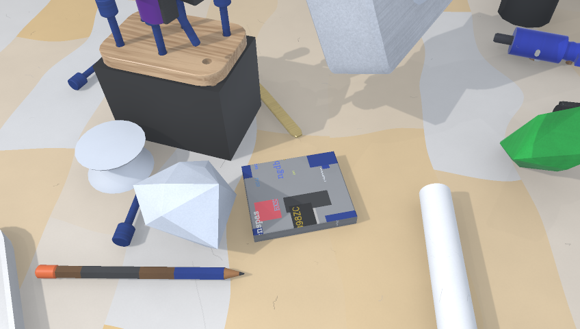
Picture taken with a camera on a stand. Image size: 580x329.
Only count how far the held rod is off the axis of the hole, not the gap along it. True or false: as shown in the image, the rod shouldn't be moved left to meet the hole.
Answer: True
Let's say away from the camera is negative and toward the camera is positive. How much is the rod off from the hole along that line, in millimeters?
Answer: +3 mm
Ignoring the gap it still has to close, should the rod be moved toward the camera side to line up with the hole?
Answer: No
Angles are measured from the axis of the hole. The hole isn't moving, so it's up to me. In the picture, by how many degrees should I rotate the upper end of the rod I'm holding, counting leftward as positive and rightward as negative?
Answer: -17°
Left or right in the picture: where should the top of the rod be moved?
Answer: Right
